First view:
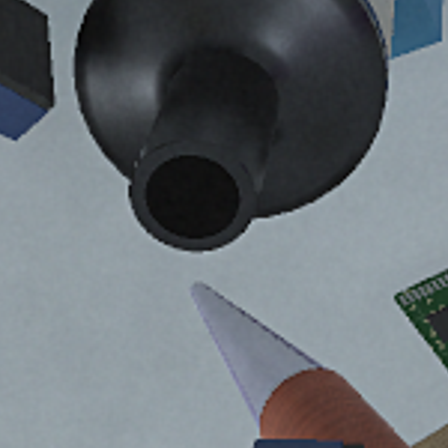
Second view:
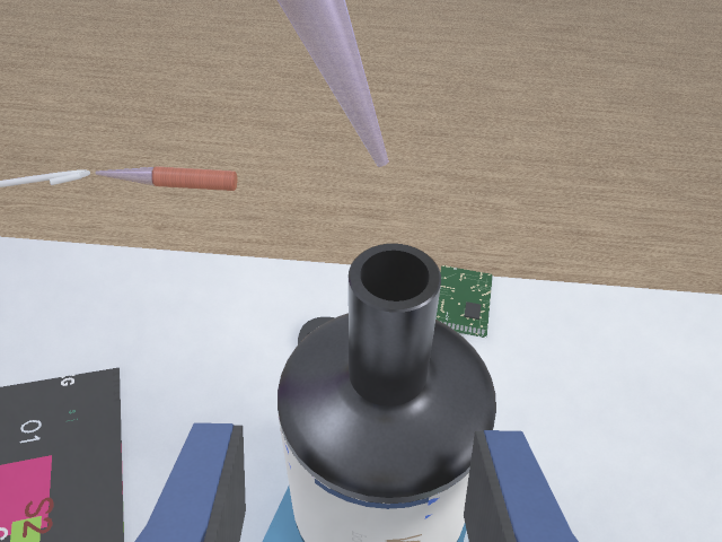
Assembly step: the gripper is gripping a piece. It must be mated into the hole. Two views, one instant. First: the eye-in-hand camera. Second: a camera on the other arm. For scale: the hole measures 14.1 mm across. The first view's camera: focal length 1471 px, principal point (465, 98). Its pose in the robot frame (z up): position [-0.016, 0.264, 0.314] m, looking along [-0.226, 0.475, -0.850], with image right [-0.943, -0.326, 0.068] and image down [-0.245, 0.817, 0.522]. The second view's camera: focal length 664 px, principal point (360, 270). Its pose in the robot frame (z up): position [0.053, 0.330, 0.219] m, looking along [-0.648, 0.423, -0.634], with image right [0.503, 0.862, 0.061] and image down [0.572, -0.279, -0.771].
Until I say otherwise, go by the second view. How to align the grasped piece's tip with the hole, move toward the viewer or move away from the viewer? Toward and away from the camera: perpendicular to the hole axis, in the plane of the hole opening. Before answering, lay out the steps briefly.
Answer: The second view: tip at (383, 163), hole at (394, 274)
The first view: tip at (197, 289), hole at (192, 197)
Let g be the gap along the axis, d the offset away from the second view's camera, and s the offset to the right in the second view
s ≈ -3.4 mm
In the second view it looks 19.6 mm out along the axis: 0.68 g + 0.74 d + 0.01 s = 19.6
In the first view it looks 4.4 mm across the axis (right is positive): 0.85 d - 0.53 s = 4.4
Solving: g = 25.5 mm, d = 3.1 mm
Answer: toward
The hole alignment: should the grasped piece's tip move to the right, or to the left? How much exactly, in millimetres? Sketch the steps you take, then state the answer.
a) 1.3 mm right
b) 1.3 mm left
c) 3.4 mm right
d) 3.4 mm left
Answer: Tip at (383, 163), hole at (394, 274)
Gap along the axis ≈ 25.8 mm
Pushed straight in, it lands at (378, 263)
Its miss has a component of 16.7 px to the left
Scale that way ≈ 4.87 px/mm
Offset = 16.7 / 4.87 = 3.4 mm
Answer: c
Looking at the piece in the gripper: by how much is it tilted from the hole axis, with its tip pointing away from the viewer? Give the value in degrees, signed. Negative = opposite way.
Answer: -17
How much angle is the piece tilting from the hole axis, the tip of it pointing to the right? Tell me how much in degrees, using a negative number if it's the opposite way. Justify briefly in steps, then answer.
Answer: Tip at (383, 163)
20 mm back along its center line: (337, 57)
If it were straight, that would be at (387, 62)
The difference has a component of 51.7 px to the left
At about 6.2 px/mm, that's 51.7 / 6.2 = 8.3 mm
Its tail end leans asin(8.3 / 20) = 25° that way, so its tip points to the right
Answer: 25
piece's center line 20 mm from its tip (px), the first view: (256, 356)
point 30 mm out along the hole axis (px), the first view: (157, 304)
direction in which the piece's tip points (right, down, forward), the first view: [-0.51, -0.30, 0.81]
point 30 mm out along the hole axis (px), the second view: (403, 156)
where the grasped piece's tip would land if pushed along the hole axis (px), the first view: (223, 199)
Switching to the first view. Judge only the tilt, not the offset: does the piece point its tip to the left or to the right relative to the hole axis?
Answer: left
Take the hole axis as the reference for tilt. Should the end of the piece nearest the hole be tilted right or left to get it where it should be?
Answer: right
